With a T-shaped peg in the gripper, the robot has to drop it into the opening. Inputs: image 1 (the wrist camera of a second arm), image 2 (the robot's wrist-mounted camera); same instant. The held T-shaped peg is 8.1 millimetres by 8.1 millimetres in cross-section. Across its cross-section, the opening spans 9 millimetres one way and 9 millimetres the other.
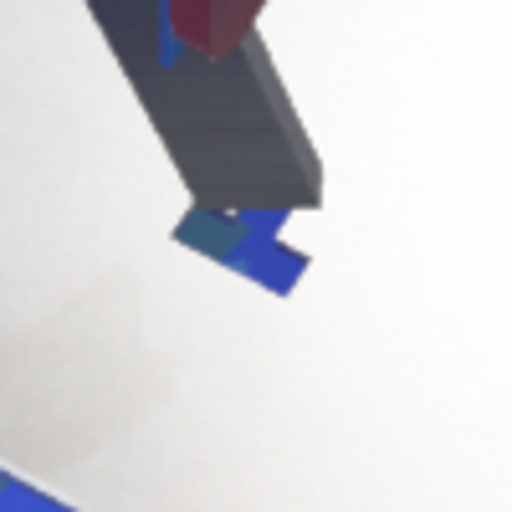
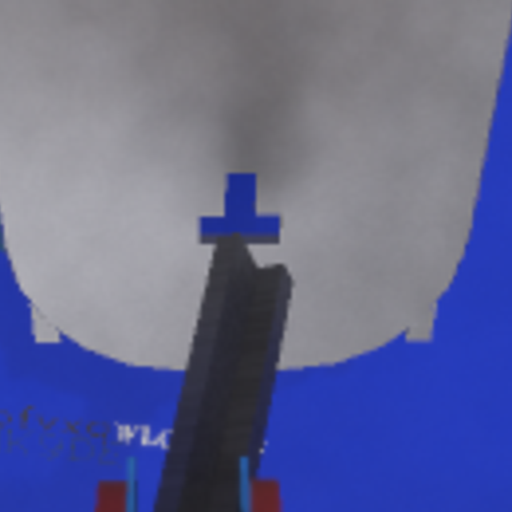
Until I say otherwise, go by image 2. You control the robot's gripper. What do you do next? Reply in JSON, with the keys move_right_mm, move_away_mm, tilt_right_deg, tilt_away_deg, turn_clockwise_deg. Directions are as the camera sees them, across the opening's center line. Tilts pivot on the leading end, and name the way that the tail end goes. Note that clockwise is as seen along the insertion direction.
{"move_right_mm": 0.0, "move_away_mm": 0.0, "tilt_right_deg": 12, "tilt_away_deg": -9, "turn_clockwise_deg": 24}
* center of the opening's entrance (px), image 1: (261, 216)
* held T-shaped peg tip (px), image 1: (265, 151)
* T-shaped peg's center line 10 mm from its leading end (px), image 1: (230, 81)
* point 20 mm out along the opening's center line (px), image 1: (270, 65)
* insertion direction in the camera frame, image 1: [-0.01, 0.54, 0.84]
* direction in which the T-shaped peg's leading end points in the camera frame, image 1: [0.24, 0.49, 0.84]
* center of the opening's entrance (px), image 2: (240, 209)
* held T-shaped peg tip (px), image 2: (243, 261)
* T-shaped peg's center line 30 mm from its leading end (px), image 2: (191, 503)
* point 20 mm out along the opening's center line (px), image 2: (247, 331)
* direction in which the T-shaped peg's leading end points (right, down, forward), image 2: [0.17, -0.84, 0.52]
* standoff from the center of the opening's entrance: 9.0 mm
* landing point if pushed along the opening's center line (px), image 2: (240, 209)
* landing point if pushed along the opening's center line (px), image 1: (261, 217)

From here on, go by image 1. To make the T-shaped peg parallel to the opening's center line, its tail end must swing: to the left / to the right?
right

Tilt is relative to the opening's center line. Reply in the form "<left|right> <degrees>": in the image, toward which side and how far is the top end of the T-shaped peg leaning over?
left 14
